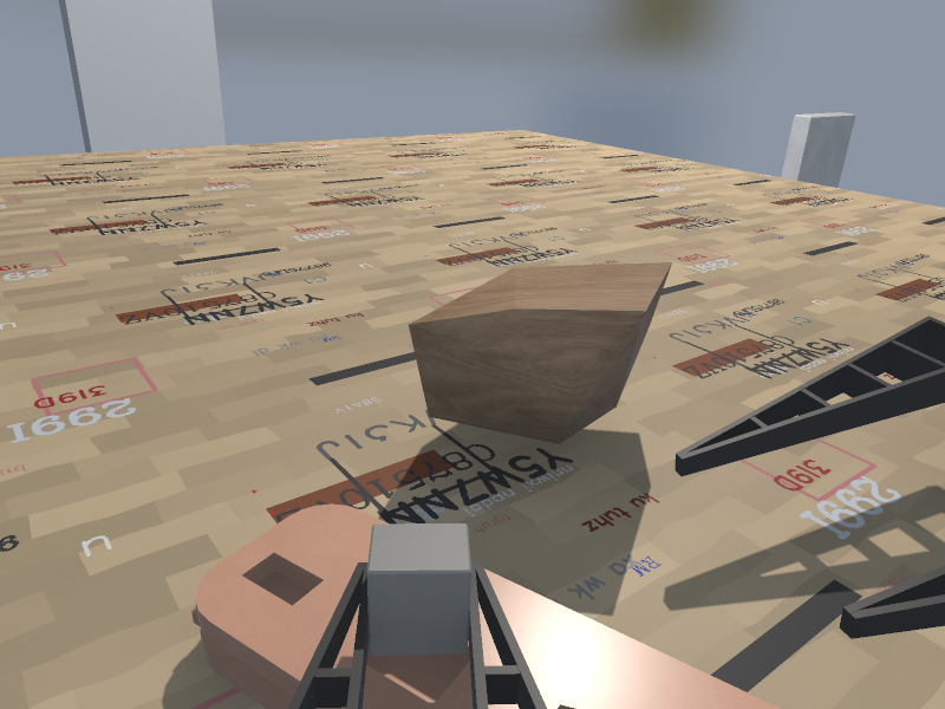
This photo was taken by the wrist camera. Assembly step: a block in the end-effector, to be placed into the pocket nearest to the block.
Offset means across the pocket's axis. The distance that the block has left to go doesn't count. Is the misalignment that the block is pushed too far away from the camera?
Yes
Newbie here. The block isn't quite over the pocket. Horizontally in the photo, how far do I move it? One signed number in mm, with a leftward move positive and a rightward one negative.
+1 mm
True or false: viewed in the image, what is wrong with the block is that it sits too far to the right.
True
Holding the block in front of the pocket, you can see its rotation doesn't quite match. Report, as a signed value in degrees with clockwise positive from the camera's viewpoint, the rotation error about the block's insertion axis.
-36 degrees
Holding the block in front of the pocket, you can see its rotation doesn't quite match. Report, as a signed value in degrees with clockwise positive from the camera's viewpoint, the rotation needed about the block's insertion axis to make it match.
+36 degrees
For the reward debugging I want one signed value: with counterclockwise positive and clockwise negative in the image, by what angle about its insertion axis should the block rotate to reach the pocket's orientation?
-36°
